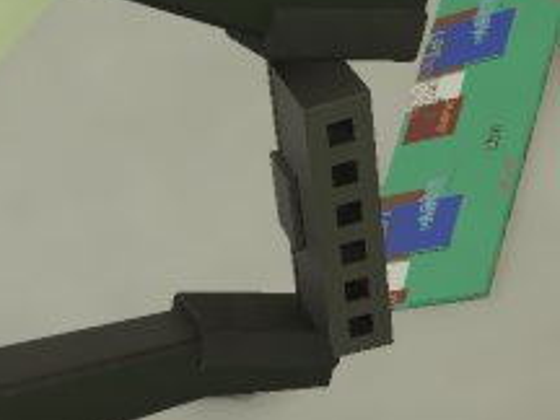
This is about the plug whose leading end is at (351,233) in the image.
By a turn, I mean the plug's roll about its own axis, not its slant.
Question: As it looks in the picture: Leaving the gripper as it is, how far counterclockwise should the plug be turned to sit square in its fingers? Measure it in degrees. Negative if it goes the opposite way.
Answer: -20
